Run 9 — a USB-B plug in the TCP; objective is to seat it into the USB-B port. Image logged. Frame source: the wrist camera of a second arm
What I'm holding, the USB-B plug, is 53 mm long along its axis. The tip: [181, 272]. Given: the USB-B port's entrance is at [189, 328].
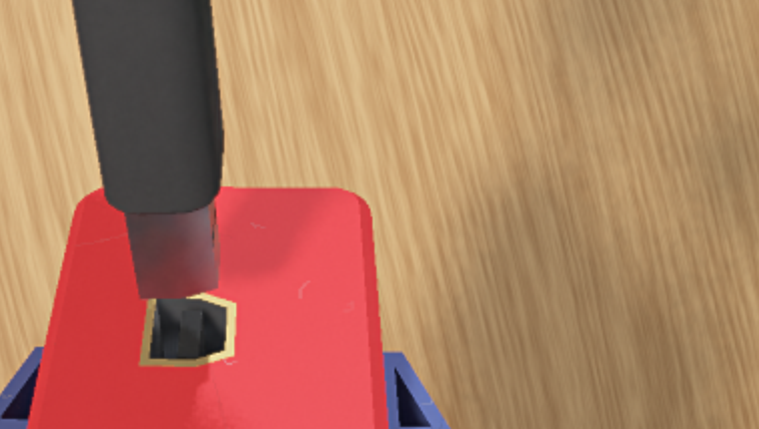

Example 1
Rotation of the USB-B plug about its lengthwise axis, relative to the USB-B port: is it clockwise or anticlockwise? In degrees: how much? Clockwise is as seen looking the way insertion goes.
Anticlockwise, 1°
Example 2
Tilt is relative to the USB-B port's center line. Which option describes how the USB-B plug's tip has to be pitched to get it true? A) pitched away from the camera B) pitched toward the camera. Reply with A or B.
A
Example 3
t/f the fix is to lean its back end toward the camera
true
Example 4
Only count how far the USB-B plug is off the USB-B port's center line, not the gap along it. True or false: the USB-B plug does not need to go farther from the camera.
False
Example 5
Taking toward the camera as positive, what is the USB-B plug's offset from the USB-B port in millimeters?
1.4 mm
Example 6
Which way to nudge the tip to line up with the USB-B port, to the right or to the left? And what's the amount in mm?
Right, 0.2 mm
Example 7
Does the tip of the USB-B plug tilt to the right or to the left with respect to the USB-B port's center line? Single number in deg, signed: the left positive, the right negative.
-2
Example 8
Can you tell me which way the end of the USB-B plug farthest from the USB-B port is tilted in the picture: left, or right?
Left
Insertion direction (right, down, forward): [0.00, 0.84, 0.55]
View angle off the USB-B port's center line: 40°
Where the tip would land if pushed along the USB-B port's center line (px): [189, 338]
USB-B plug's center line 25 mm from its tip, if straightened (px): [161, 59]
